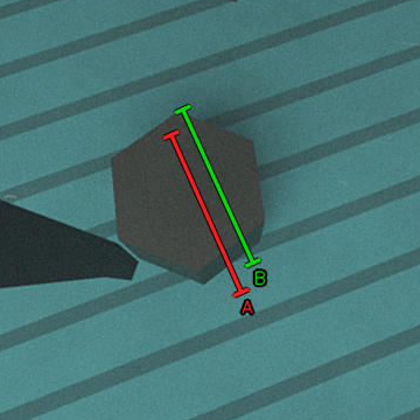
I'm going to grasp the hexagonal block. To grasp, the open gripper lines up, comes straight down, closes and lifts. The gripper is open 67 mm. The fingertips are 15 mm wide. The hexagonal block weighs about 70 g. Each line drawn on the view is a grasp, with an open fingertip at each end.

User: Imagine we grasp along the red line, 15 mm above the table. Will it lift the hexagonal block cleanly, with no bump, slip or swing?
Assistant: Yes
